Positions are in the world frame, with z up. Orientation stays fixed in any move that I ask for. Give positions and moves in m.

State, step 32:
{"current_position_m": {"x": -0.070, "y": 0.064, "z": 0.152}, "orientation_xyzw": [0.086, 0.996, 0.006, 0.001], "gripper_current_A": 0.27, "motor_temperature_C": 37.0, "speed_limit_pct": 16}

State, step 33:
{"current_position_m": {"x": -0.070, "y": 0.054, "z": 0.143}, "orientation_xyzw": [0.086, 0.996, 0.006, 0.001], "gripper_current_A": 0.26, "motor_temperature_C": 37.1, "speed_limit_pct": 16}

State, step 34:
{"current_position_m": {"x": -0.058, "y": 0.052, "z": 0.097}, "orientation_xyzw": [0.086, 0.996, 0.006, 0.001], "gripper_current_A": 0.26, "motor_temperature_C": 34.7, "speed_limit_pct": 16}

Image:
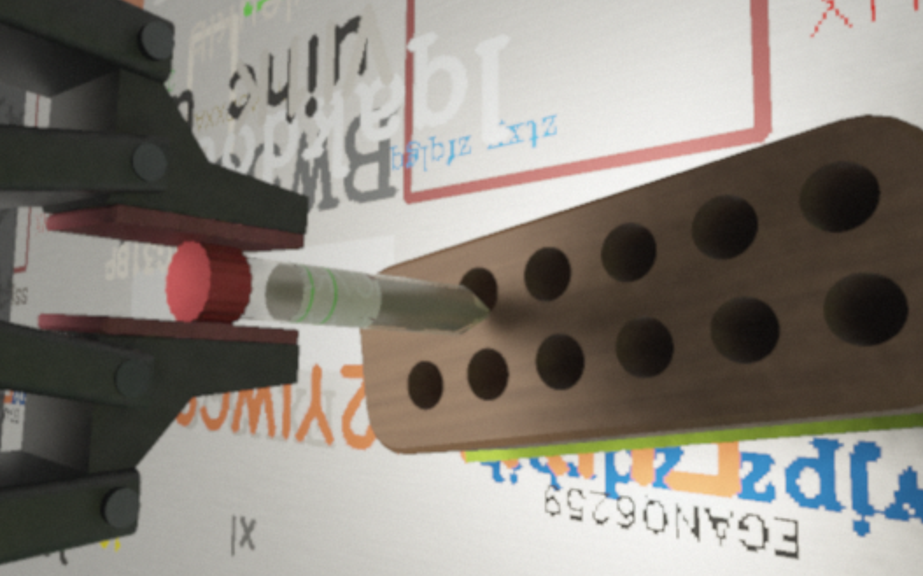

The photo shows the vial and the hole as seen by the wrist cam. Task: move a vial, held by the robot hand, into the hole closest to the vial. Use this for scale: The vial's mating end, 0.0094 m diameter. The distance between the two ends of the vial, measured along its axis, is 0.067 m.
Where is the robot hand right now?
{"x": -0.058, "y": 0.052, "z": 0.097}
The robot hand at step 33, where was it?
{"x": -0.070, "y": 0.054, "z": 0.143}
